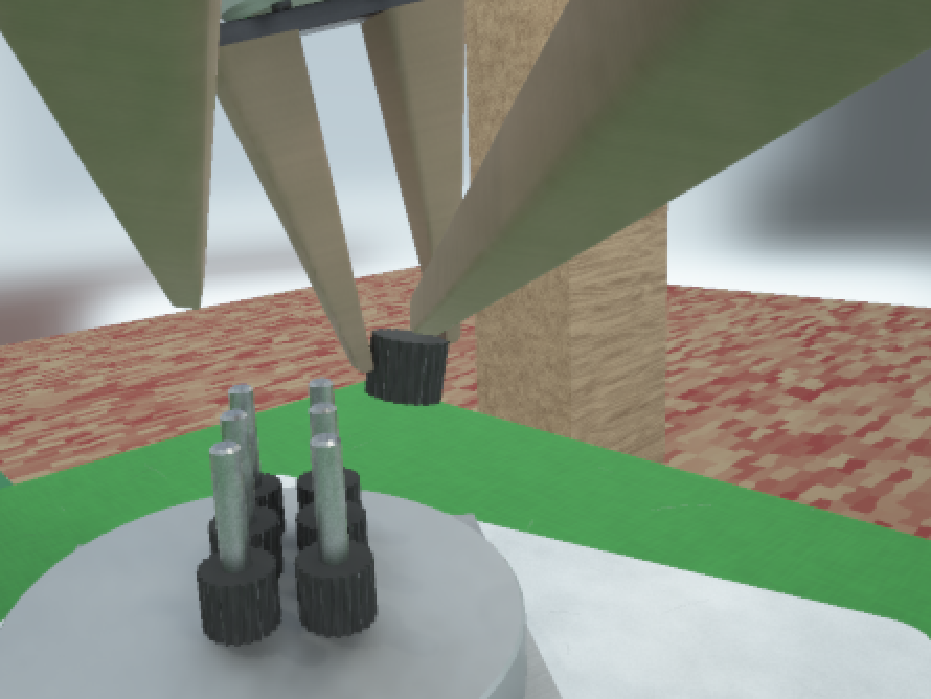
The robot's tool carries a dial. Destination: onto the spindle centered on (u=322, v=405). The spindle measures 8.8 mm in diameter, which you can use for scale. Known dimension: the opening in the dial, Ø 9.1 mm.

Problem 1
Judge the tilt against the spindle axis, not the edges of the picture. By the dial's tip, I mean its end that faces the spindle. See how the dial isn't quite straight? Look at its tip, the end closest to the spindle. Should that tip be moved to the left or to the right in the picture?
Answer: Right
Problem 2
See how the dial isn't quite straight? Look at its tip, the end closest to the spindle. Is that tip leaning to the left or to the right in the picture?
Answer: Left
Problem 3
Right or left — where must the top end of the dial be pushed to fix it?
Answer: It must be pushed to the left.
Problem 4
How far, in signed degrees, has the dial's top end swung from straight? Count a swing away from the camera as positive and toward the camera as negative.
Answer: +3°
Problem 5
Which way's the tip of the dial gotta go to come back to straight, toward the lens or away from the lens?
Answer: Away
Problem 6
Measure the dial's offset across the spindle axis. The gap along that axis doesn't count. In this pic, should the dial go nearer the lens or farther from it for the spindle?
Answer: Farther
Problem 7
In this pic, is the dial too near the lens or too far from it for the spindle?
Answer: Too near
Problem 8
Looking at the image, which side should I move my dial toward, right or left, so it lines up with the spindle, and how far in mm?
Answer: Left, 24.6 mm
